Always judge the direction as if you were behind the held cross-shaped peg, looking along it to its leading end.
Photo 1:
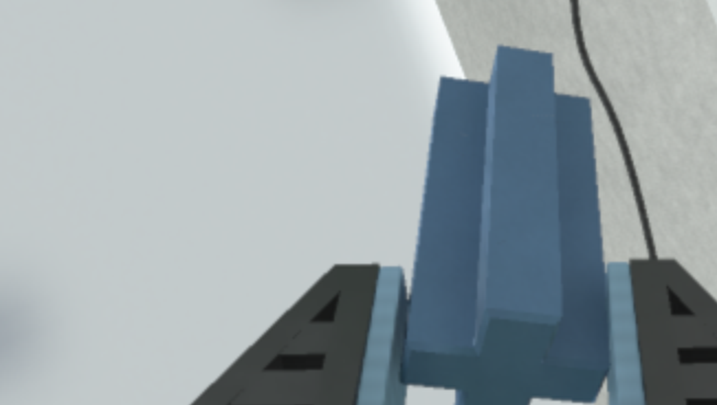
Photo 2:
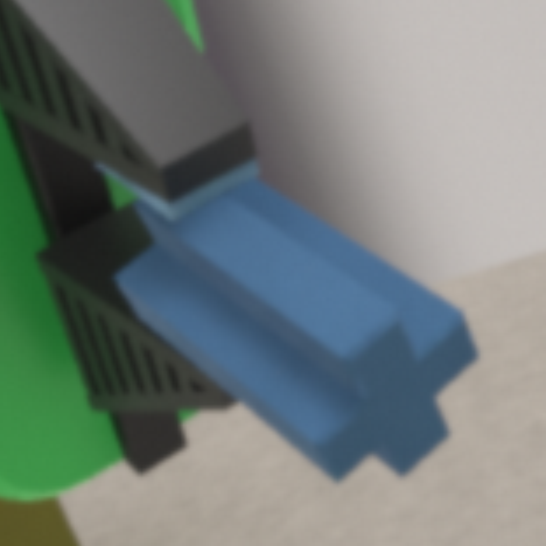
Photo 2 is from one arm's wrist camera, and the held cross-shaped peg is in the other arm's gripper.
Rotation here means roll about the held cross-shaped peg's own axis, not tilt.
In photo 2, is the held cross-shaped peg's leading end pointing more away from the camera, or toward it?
toward
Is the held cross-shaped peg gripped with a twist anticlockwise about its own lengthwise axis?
no
